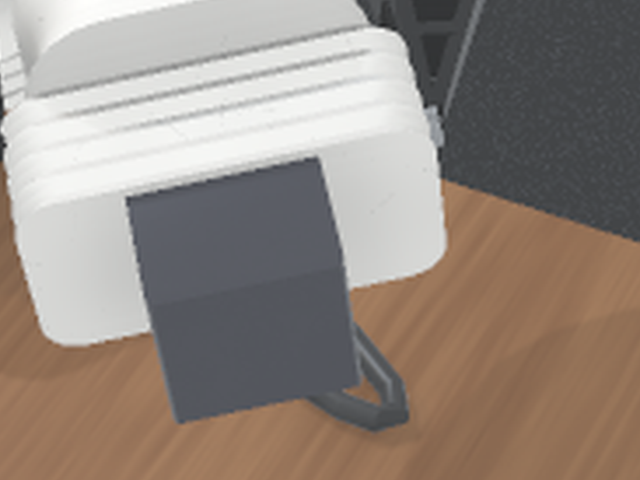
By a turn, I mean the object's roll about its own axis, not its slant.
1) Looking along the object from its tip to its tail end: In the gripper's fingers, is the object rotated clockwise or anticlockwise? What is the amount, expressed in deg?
anticlockwise, 11°
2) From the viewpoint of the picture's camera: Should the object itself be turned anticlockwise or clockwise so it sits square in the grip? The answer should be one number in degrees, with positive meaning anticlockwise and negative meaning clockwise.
-11
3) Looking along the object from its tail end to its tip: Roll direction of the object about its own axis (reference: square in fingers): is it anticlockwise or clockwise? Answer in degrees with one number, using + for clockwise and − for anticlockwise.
11
